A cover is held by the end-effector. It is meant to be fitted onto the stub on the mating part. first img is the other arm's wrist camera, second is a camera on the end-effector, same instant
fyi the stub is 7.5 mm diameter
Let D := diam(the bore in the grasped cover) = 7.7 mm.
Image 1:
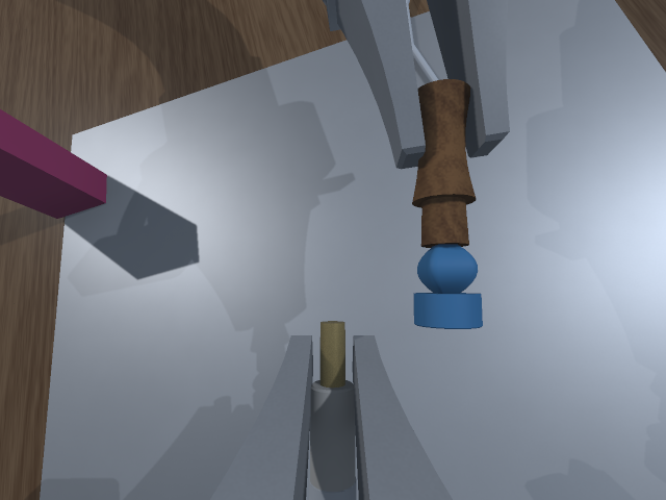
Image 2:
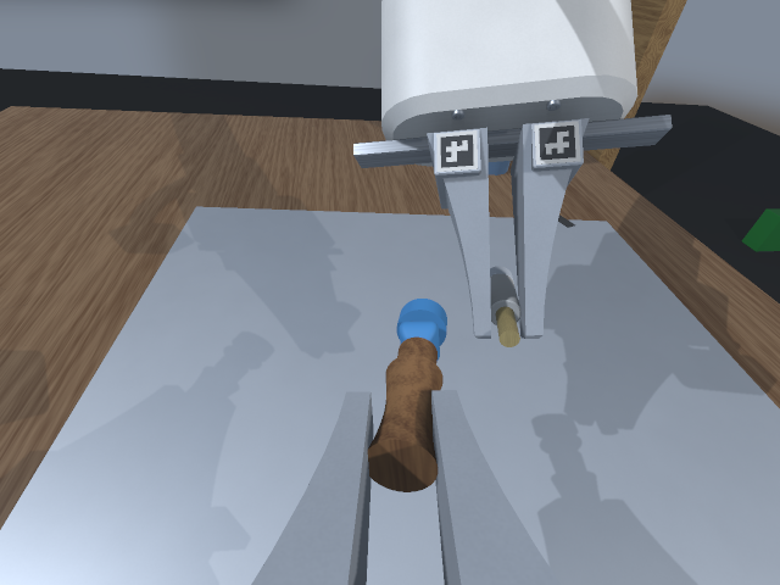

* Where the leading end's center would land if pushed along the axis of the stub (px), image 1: (447, 325)
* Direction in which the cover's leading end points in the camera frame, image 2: [0.15, -0.46, 0.88]
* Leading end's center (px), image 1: (447, 325)
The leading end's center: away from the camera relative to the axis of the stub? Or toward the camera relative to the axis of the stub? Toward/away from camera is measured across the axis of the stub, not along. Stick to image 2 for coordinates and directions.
Toward
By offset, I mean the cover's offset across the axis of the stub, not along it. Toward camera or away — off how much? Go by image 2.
9.3 mm toward the camera.
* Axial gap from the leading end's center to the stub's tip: 0.1 mm
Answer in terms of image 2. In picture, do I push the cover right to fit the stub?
Yes
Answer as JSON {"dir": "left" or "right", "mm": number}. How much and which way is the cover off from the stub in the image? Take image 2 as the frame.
{"dir": "left", "mm": 31.5}
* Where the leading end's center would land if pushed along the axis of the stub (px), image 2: (423, 318)
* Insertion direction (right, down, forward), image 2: [0.15, -0.46, 0.88]
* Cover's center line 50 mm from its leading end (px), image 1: (441, 149)
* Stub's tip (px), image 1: (332, 322)
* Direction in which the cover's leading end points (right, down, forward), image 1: [0.00, 0.99, -0.10]
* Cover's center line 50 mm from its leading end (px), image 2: (408, 416)
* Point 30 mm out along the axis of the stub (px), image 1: (332, 223)
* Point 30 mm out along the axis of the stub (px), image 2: (520, 394)
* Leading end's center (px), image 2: (423, 318)
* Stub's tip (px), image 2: (509, 339)
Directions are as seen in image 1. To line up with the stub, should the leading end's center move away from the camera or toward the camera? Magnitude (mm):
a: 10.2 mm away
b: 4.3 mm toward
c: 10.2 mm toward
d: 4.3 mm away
d
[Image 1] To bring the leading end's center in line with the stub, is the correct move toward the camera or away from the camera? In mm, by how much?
Away, 4.3 mm
